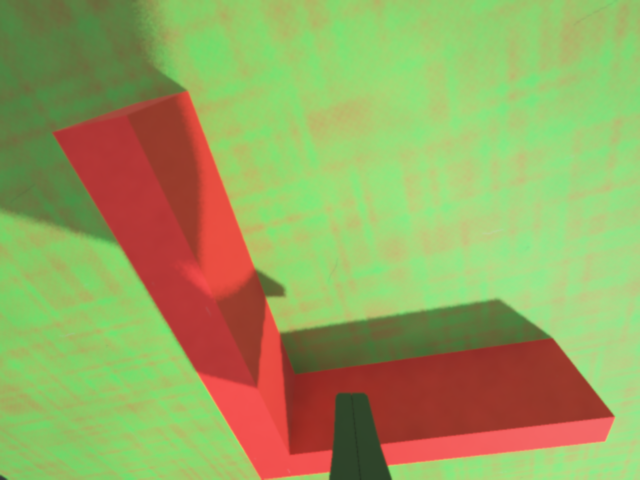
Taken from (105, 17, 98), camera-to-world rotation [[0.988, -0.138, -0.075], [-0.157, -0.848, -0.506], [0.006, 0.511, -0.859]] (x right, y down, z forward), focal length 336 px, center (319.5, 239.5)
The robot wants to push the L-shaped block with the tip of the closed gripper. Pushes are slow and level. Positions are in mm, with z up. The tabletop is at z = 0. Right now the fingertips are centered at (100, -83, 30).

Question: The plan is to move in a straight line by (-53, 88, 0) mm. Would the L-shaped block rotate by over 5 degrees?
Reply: Yes.
